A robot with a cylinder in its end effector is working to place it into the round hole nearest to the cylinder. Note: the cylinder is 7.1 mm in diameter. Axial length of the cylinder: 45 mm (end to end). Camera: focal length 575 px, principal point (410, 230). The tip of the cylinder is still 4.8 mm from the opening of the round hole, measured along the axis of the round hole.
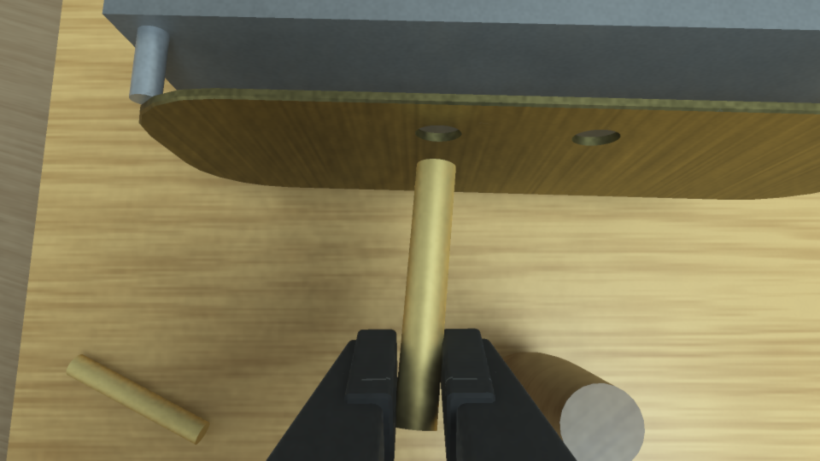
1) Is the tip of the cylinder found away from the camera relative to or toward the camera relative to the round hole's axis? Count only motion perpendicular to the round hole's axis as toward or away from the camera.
away

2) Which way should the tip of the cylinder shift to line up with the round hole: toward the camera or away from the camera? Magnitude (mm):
toward, 3.7 mm

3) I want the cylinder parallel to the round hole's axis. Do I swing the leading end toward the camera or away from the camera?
toward

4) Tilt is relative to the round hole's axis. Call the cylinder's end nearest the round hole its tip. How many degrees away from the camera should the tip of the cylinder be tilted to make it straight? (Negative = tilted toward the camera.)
-4°

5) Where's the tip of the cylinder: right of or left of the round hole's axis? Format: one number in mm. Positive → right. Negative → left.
-0.2
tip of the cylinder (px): (436, 166)
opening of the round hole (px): (438, 133)
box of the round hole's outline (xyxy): [415, 125, 461, 141]
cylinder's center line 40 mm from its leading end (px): (417, 396)
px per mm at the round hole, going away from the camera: 2.0
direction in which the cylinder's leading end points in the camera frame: [0.09, -0.96, 0.25]
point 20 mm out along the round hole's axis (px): (435, 246)
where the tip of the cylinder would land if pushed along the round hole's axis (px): (436, 140)
